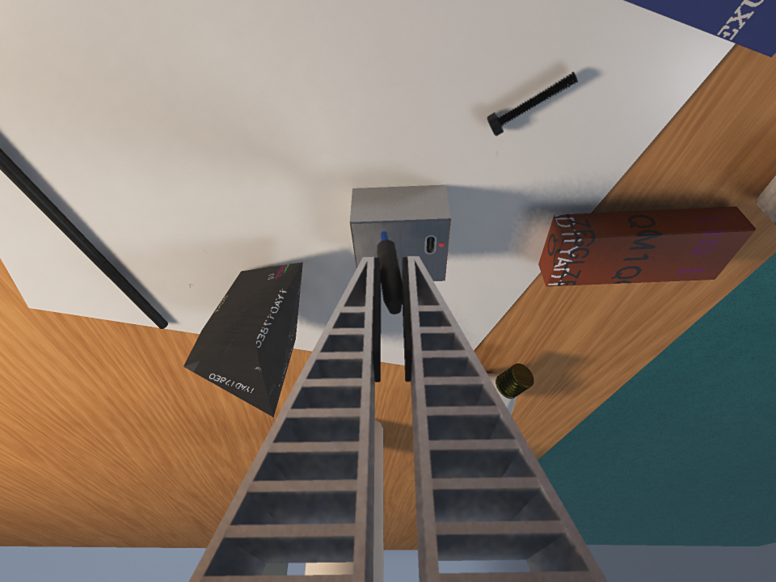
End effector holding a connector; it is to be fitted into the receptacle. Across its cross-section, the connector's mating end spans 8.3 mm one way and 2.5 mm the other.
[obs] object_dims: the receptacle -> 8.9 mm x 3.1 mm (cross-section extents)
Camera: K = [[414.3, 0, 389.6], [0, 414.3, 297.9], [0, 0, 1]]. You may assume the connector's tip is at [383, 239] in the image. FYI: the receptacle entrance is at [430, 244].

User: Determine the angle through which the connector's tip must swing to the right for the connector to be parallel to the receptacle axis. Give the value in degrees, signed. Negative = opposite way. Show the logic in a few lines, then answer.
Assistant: Tip at [383, 239]
30 mm back along its center line: [394, 300]
If it were straight, that would be at [384, 301]
The difference has a component of 10.2 px to the right
At about 3.05 px/mm, that's 10.2 / 3.05 = 3.3 mm
Its rear end leans asin(3.3 / 30) = 6° that way, so its tip points to the left
Final answer: 6

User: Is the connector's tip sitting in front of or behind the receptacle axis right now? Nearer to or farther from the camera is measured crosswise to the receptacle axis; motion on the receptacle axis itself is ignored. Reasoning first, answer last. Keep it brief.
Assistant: Tip at [383, 239], receptacle at [430, 244]
Gap along the axis ≈ 6.5 mm
Pushed straight in, it lands at [383, 227]
Its miss has a component of 19.9 px toward the viewer
Scale that way ≈ 1.92 px/mm
Offset = 19.9 / 1.92 = 10.4 mm
Final answer: in front

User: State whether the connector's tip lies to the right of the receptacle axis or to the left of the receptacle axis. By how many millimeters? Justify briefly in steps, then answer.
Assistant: Tip at [383, 239], receptacle at [430, 244]
Gap along the axis ≈ 6.5 mm
Pushed straight in, it lands at [383, 227]
Its miss has a component of 45.6 px to the left
Scale that way ≈ 2.56 px/mm
Offset = 45.6 / 2.56 = 17.8 mm
Final answer: left, 17.8 mm

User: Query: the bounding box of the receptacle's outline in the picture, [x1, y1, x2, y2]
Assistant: [426, 236, 434, 252]

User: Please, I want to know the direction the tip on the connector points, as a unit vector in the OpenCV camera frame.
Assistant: [-0.12, -0.76, 0.64]
